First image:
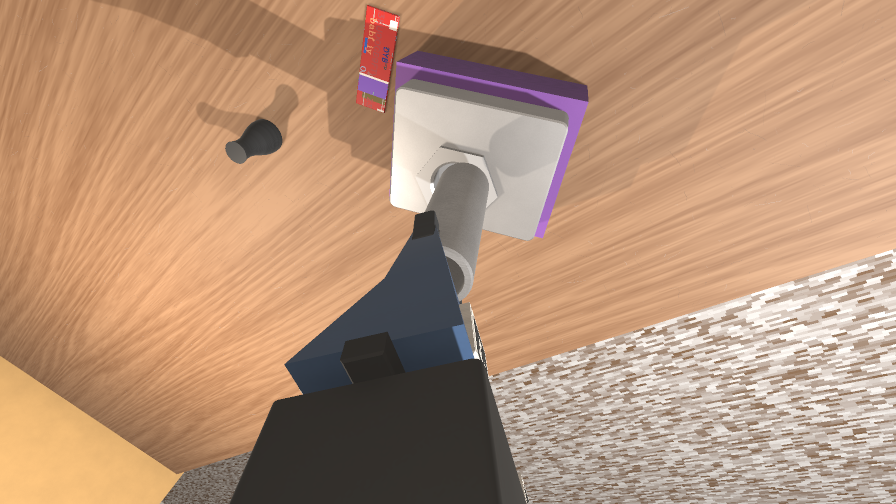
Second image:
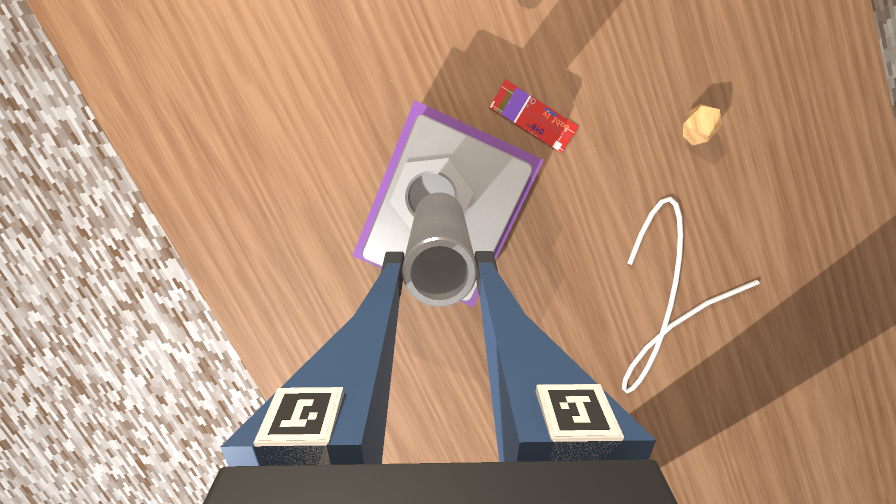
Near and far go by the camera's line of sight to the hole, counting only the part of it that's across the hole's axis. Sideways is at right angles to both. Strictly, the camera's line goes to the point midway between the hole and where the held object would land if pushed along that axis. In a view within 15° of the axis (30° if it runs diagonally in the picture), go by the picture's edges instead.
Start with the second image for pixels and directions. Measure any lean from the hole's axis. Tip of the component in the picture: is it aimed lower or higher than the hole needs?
higher
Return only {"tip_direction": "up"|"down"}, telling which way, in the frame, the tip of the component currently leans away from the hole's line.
{"tip_direction": "up"}
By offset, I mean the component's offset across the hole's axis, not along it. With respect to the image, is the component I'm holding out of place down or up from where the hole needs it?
down
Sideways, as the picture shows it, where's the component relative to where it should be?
Too far right
